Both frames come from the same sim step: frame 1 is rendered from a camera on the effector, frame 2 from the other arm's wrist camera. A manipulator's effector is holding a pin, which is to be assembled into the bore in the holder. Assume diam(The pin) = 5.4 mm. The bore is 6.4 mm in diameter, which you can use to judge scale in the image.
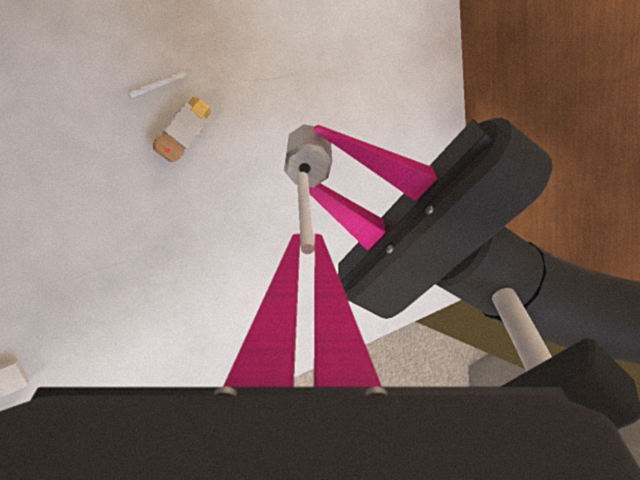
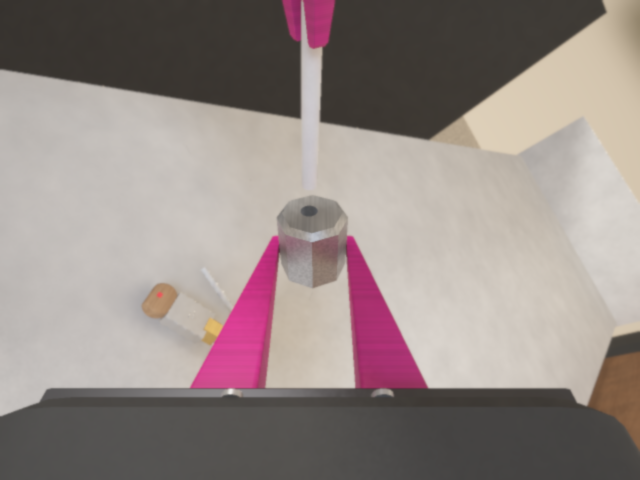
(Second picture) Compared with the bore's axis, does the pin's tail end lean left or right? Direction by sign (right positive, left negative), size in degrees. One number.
+2

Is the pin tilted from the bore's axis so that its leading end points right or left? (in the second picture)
Left

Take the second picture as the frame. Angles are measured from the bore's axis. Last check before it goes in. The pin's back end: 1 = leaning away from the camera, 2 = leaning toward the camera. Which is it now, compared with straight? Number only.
2

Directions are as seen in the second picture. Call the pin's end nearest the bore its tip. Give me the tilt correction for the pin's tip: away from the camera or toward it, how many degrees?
Toward the camera, 3°
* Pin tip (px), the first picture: [302, 176]
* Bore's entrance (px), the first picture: [304, 168]
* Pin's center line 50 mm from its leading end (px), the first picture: [306, 238]
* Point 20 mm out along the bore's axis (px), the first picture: [303, 188]
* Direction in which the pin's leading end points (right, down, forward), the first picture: [-0.07, -0.62, 0.78]
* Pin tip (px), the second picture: [309, 185]
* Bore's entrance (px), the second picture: [309, 210]
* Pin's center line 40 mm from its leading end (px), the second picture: [311, 70]
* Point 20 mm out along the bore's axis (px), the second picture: [307, 164]
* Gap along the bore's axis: 11 mm
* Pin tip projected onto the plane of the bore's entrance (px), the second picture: [309, 208]
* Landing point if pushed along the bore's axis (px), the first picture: [302, 166]

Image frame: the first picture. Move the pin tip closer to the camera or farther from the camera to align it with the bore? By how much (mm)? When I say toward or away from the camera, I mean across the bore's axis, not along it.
Farther, 1 mm

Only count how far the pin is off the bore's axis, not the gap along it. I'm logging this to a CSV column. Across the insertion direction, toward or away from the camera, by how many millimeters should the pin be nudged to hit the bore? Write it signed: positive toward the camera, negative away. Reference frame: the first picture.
-1
